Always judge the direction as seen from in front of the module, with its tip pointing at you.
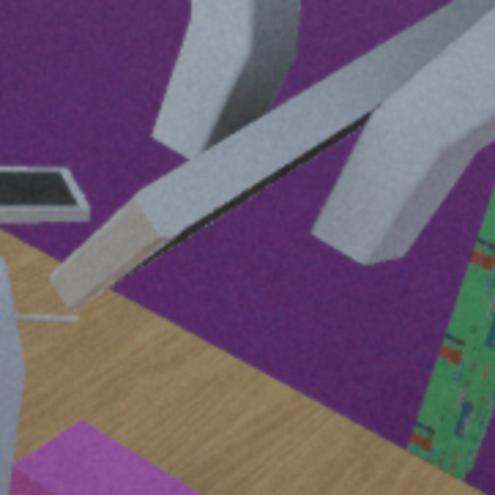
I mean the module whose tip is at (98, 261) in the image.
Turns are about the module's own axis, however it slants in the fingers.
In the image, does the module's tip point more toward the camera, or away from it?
Toward

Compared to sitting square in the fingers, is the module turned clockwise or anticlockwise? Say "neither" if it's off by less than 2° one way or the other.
Clockwise

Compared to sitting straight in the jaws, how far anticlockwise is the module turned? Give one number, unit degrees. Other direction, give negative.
-30
